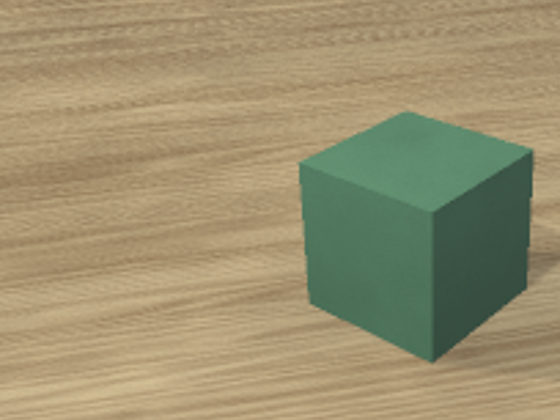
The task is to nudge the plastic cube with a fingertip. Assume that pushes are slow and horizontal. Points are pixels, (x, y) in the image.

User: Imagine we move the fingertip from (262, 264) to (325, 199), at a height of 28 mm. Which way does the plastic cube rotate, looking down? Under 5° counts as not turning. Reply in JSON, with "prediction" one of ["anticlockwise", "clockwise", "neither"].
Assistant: {"prediction": "clockwise"}
